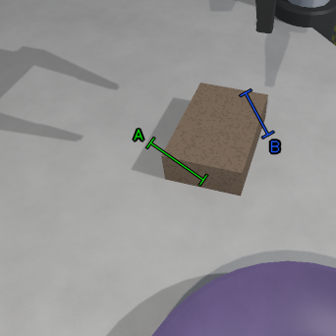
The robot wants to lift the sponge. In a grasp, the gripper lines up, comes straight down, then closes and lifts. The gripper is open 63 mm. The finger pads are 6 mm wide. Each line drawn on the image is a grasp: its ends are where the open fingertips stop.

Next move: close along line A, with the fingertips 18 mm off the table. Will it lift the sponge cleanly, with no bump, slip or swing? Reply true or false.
false
